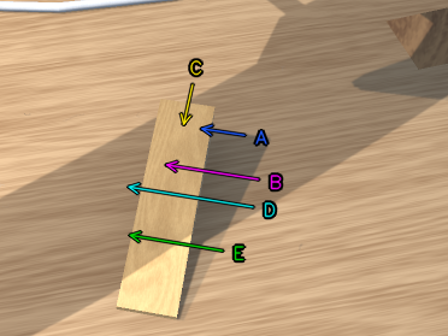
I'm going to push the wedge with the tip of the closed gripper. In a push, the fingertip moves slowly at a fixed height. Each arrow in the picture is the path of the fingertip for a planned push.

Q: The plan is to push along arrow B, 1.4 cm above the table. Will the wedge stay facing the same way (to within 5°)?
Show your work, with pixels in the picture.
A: The push goes from (258, 179) to (167, 165).
In the picture, it goes mostly left.
The center of mass is at (173, 184). Projected to the push's height, it's at (173, 179).
The push's line passes above the center of mass.
Pushing left, above the center of mass, turns it counterclockwise.
Answer: No
